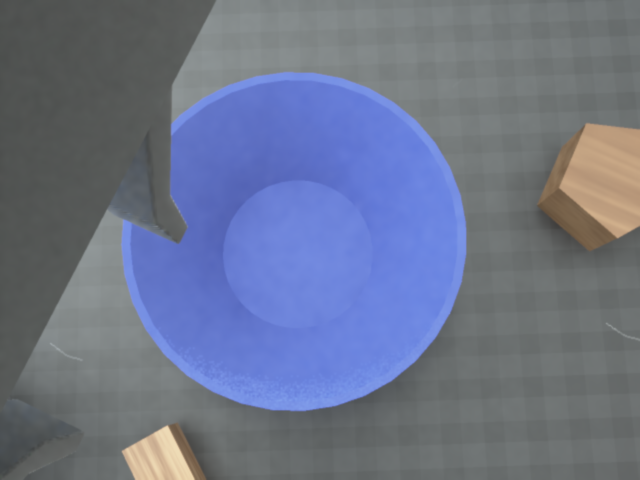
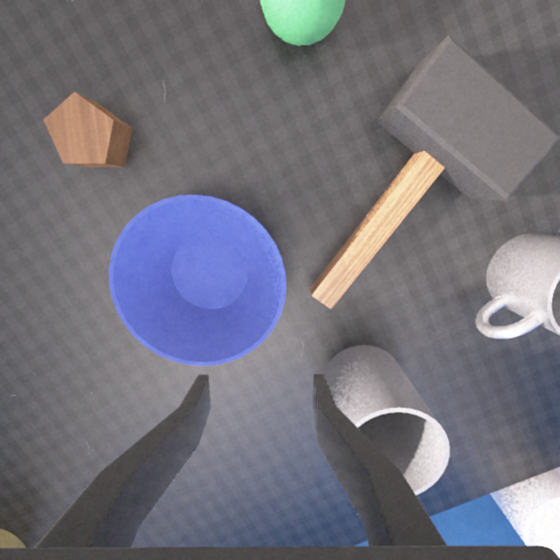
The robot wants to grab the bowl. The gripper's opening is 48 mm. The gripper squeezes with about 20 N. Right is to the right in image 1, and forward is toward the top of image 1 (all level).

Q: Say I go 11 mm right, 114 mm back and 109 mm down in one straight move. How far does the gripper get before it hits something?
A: All the way
